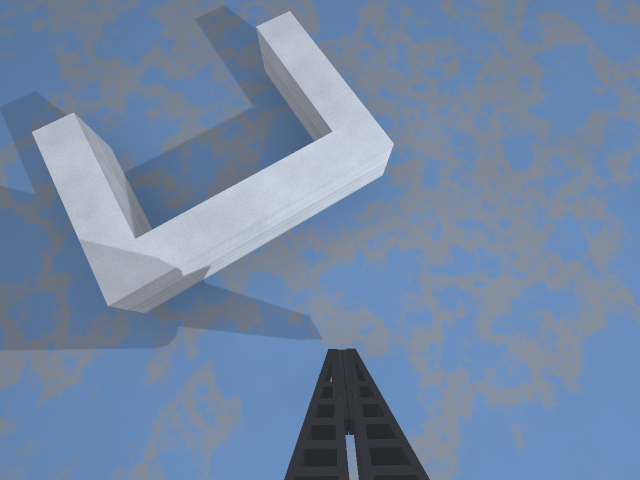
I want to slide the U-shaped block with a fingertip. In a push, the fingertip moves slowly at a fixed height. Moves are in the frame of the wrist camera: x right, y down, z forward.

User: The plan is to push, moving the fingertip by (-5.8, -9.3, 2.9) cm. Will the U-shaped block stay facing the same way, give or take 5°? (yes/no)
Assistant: yes
